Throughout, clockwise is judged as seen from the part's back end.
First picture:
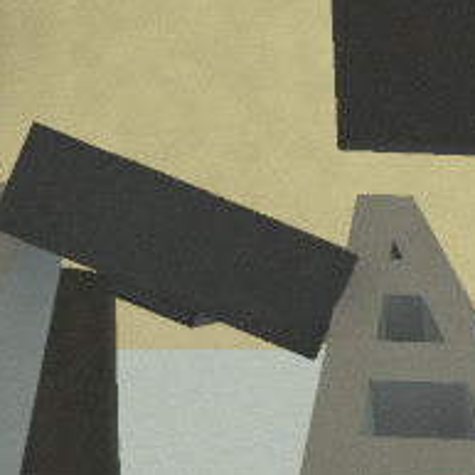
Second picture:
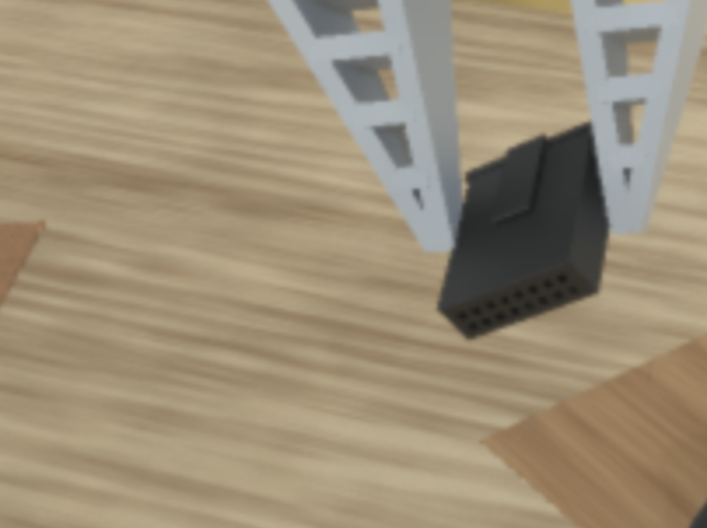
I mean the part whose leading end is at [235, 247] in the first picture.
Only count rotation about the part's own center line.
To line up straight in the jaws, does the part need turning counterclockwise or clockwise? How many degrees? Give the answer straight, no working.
counterclockwise, 21 deg
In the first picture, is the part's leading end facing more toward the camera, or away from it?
away
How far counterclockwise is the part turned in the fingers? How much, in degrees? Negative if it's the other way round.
-21
